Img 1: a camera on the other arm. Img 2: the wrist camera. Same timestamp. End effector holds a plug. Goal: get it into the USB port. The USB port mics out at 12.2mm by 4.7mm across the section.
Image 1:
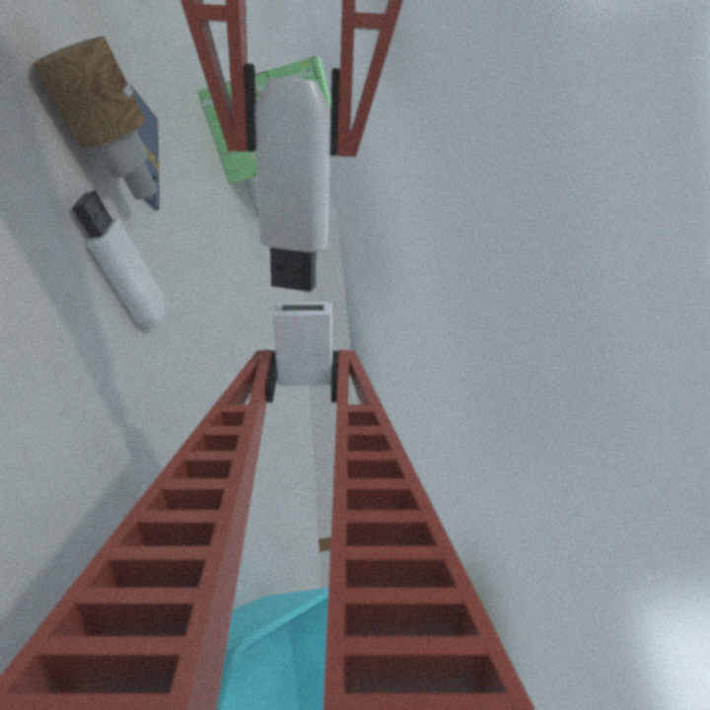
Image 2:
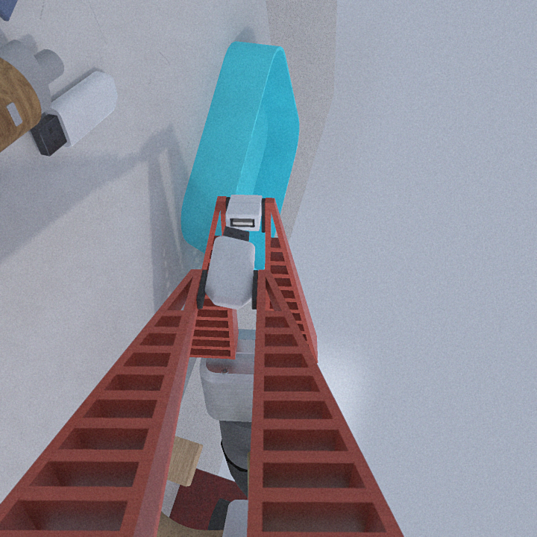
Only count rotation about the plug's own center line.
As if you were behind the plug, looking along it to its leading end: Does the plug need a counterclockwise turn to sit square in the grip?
yes
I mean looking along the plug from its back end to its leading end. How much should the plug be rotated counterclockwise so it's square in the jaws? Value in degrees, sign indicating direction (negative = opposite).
15
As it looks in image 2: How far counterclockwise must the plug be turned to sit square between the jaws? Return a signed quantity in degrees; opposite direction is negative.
15
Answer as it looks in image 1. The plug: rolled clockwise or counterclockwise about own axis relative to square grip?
clockwise
